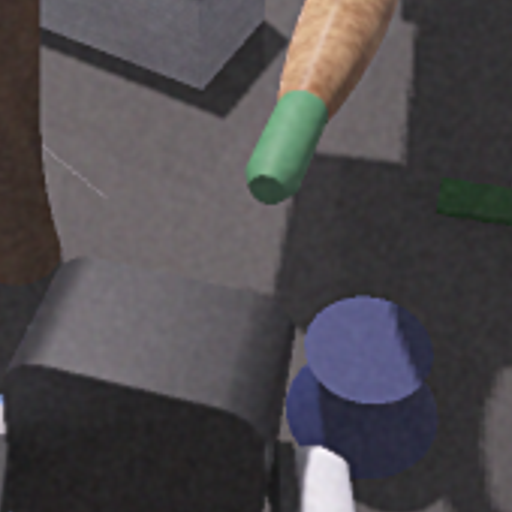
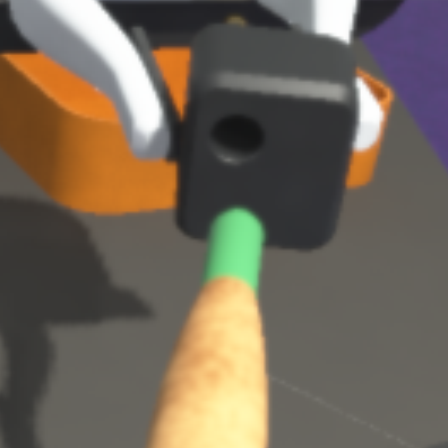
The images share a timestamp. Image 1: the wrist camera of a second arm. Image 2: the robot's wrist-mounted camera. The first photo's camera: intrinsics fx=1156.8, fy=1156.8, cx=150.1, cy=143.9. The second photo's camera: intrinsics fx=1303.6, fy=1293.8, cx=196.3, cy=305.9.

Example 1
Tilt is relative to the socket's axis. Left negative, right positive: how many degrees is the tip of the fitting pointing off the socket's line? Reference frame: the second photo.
4.5°

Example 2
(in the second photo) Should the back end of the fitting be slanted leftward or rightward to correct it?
It should be slanted rightward.

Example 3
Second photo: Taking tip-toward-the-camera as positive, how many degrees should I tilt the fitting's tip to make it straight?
2.3 degrees

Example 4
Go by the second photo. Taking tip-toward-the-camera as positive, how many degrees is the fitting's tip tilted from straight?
-2.3 degrees

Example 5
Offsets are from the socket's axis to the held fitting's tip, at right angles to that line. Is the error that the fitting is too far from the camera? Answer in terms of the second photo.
No

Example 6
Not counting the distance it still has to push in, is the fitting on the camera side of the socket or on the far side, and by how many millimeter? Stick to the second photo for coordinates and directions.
On the camera side, 2.1 mm.
